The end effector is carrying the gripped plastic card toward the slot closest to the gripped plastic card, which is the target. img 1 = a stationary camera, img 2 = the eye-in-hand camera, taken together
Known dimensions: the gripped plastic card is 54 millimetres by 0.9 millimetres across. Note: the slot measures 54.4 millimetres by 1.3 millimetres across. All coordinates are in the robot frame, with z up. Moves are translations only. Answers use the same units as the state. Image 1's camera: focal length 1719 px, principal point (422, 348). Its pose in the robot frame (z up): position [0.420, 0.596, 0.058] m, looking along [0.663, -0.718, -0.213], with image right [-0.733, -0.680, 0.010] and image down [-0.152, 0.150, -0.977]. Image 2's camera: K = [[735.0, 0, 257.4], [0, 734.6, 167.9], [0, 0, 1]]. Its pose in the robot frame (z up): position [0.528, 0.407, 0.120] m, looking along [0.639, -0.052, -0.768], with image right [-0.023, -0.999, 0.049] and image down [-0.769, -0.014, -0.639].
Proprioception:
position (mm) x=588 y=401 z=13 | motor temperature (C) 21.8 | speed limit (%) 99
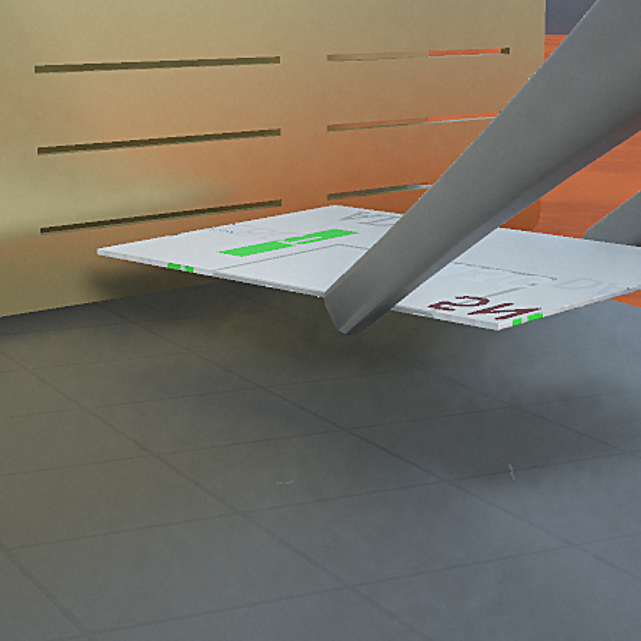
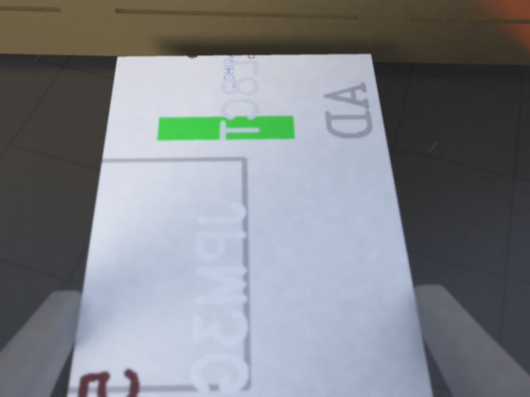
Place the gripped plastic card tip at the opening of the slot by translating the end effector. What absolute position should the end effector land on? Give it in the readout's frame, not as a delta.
x=601 y=402 z=14
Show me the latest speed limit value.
99%
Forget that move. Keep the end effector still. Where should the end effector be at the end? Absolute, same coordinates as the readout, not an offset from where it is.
x=588 y=401 z=13
